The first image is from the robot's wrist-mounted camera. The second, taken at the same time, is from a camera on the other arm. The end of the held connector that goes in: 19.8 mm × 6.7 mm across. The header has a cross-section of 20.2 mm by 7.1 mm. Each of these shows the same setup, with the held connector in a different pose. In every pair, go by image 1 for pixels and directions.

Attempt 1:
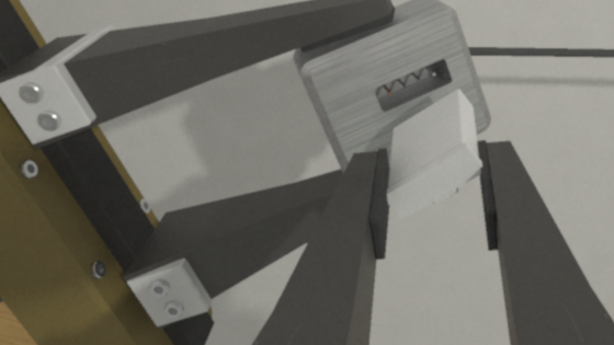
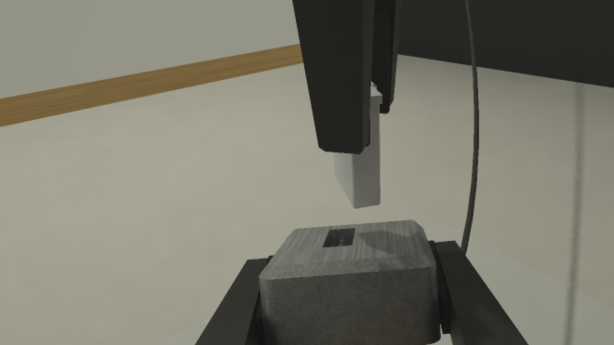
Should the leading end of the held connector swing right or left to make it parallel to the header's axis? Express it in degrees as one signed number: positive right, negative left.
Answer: -17
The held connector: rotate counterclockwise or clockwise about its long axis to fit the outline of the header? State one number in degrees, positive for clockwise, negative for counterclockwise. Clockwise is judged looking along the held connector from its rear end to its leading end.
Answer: 17
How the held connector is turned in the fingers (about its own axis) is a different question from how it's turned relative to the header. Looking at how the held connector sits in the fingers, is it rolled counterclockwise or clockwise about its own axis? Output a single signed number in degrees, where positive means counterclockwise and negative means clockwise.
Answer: 30

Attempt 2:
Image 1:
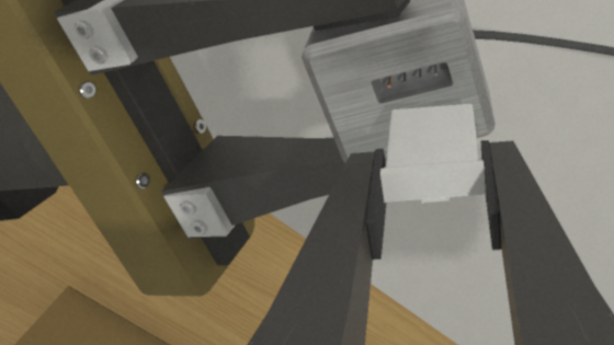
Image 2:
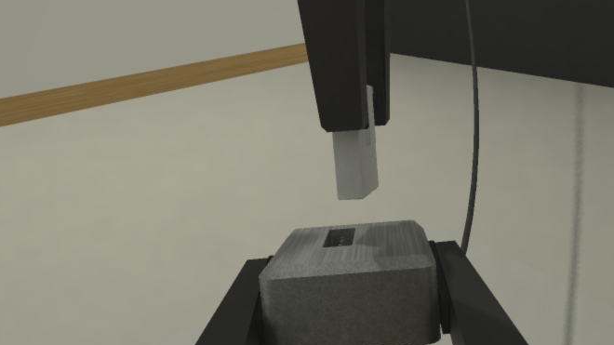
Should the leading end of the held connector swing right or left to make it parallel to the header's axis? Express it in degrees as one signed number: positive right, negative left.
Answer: 0
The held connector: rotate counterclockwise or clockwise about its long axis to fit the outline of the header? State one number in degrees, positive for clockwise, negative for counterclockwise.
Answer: -11
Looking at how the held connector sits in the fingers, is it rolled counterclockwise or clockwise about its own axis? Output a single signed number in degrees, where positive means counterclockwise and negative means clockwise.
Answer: 0

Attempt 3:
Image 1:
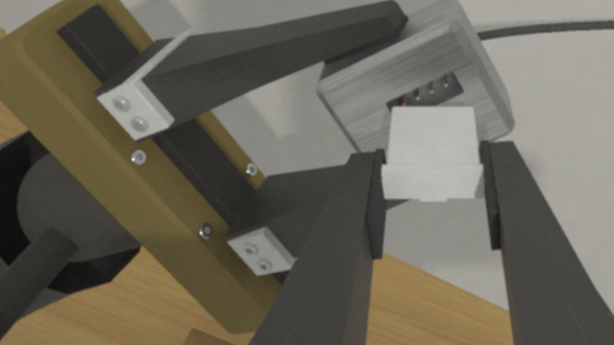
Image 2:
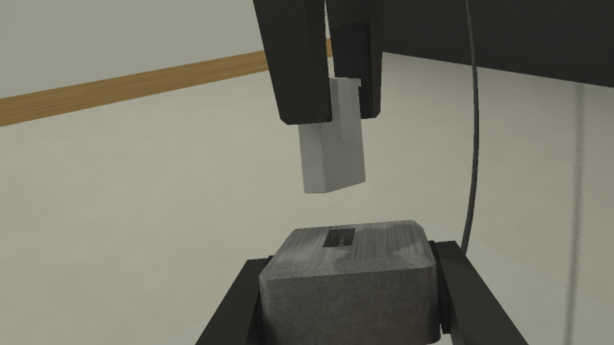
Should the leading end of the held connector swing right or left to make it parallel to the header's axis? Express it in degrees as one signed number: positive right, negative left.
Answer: 0
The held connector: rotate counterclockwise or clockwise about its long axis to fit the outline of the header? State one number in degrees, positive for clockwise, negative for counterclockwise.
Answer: -28
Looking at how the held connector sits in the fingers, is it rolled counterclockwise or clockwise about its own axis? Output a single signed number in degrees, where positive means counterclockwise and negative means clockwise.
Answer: -5
